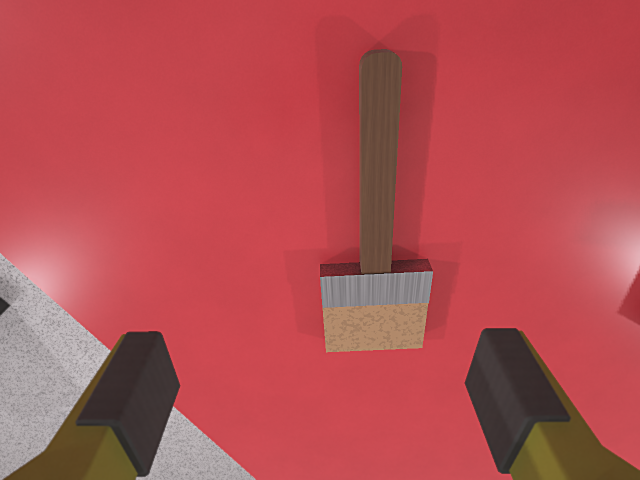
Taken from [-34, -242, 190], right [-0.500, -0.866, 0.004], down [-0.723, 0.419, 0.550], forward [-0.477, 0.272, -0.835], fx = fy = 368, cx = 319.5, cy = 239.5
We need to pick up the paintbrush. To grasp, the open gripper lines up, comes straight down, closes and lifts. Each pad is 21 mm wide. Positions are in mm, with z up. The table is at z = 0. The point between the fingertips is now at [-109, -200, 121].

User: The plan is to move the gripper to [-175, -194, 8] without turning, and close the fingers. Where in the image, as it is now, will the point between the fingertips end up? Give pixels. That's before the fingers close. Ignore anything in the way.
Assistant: [365, 274]

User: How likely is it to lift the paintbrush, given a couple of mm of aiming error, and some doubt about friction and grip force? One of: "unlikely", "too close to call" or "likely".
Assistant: too close to call
